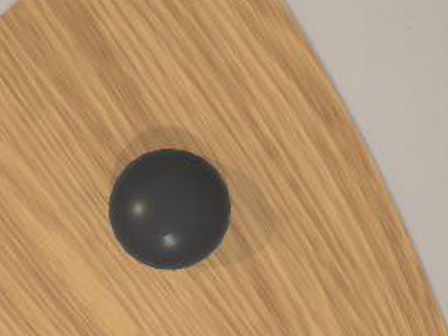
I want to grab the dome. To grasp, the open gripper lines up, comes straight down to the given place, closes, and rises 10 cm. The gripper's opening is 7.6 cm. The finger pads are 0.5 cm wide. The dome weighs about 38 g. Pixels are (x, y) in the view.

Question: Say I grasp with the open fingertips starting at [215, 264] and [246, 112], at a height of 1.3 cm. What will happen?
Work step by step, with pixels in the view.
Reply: Way in: clear.
The fingers overlap it by 0.5 cm from their tips.
They only catch its edge, so the first finger pushes it aside.
Answer: A finger catches its edge, and pushes it aside.
